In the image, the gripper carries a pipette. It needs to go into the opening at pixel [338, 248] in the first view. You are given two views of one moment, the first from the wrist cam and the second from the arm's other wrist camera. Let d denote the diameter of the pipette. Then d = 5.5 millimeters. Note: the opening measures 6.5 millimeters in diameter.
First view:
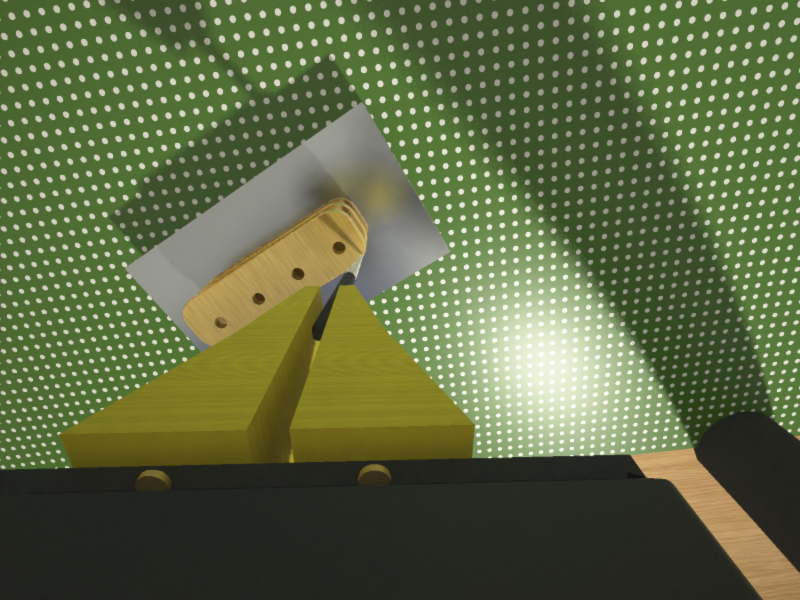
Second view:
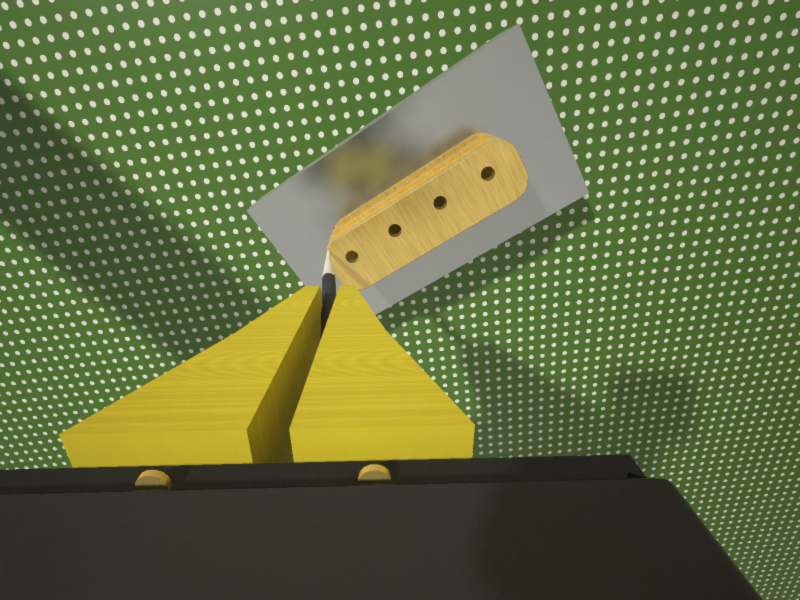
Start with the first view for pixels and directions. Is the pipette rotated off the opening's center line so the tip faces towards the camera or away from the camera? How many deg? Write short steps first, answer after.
If it were straight, the pipette would be seen about 16° from end-on
It's seen about 19° from end-on
Its back end leans 19 - 16 = 3° away from the camera, so its tip points towards the camera
So: Towards, 3 deg
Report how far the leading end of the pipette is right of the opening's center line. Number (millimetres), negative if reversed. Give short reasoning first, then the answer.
Tip at [362, 254], opening at [338, 248]
Gap along the axis ≈ 0.2 mm
Pushed straight in, it lands at [362, 254]
Its miss has a component of 24.3 px right
Scale that way ≈ 2.06 px/mm
Offset = 24.3 / 2.06 = 11.8 mm
So: 11.8
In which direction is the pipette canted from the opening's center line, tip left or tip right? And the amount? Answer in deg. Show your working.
Tip at [362, 254]
50 mm back along its center line: [342, 290]
If it were straight, that would be at [356, 290]
The difference has a component of 14.1 px left
At about 2.61 px/mm, that's 14.1 / 2.61 = 5.4 mm
Its back end leans asin(5.4 / 50) = 6° that way, so its tip points right
So: Right, 6 deg
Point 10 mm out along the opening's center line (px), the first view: [336, 253]
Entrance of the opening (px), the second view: [352, 256]
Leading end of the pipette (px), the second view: [328, 251]
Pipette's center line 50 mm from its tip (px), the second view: [328, 292]
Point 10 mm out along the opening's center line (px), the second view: [350, 264]
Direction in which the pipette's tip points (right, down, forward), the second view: [-0.13, -0.44, 0.89]
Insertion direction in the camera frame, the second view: [-0.02, -0.44, 0.90]
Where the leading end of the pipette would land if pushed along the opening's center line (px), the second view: [328, 250]
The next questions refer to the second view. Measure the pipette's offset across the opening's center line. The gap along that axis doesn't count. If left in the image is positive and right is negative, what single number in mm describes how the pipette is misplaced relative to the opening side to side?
+11.8 mm
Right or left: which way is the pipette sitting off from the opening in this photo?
left
